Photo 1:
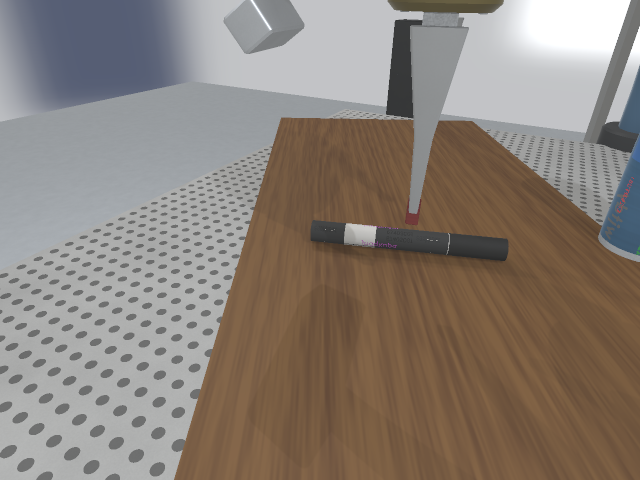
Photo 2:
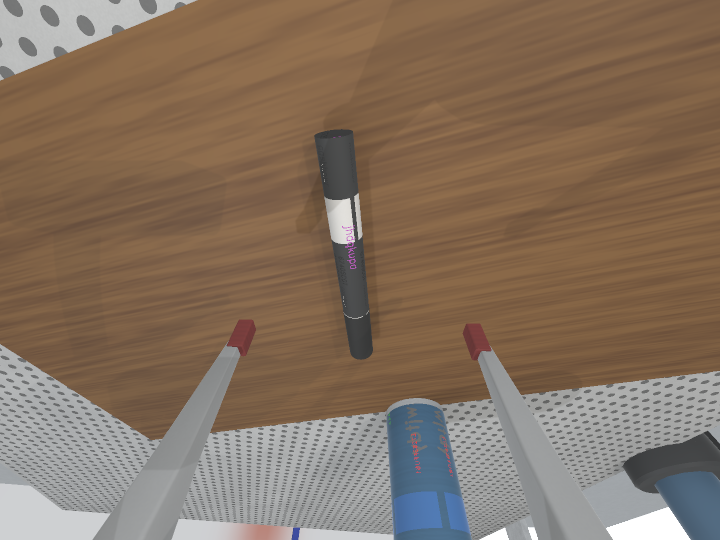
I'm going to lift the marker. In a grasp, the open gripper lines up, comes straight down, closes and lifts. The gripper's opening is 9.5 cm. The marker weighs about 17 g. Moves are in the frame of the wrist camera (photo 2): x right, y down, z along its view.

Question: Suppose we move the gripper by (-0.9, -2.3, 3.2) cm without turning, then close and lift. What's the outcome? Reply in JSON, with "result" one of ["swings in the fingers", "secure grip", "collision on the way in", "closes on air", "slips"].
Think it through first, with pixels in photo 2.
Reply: Open fingertips: (259, 273) and (426, 276)
Their height above the table: 0.7 cm
Way in: clear.
The fingers overlap it by 0.9 cm from their tips.
Width at the pads: 1.5 cm
Once gripped, the pads press on it head-on.
Weight: about 17 g
Center of mass: (351, 270), 0.4 cm horizontally from the middle of where it's gripped
The pads can hold that.
Answer: {"result": "secure grip"}
